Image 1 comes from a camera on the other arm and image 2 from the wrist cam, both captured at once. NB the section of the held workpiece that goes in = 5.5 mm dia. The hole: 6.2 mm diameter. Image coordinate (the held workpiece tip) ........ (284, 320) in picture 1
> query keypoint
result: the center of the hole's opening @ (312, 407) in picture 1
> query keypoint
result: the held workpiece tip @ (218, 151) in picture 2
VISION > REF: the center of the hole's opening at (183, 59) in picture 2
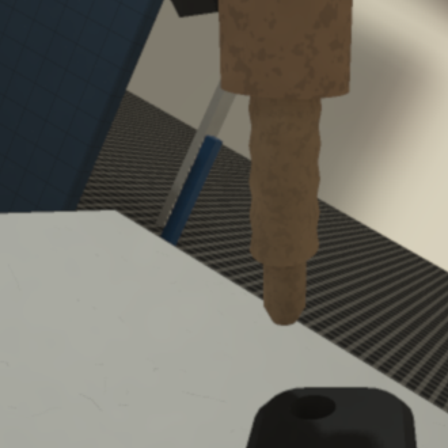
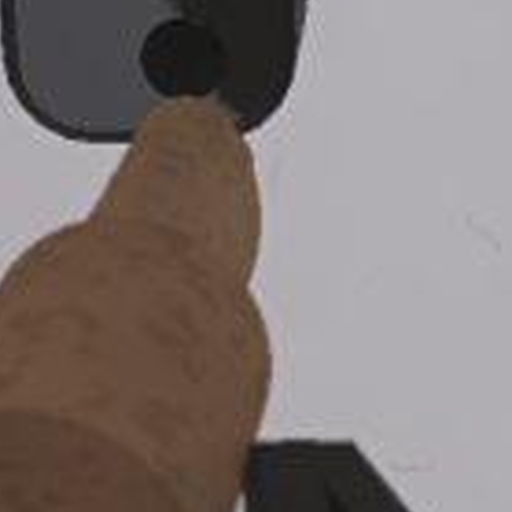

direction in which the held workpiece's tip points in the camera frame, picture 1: [-0.05, 0.93, 0.36]
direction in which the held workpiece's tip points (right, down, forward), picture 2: [0.16, -0.15, 0.97]

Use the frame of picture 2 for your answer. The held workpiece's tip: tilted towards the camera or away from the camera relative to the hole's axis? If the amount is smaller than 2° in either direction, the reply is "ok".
ok

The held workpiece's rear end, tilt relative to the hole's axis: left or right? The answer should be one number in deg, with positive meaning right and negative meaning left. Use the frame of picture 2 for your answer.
-3

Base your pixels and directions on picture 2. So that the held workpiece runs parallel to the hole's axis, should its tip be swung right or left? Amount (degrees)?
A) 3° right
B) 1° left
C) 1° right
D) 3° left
D
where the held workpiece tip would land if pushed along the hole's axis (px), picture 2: (235, 92)
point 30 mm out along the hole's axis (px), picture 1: (305, 188)
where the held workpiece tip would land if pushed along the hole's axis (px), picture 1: (287, 397)
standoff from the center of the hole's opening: 11.5 mm

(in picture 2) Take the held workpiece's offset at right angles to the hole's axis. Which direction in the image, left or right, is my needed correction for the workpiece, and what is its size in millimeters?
Left, 4.2 mm
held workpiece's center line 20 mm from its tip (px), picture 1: (285, 171)

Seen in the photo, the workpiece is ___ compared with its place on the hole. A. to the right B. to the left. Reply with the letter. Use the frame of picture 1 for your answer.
B

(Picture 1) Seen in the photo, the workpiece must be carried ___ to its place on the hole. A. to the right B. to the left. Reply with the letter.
A

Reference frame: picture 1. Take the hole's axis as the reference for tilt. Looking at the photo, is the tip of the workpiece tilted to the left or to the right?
To the left.
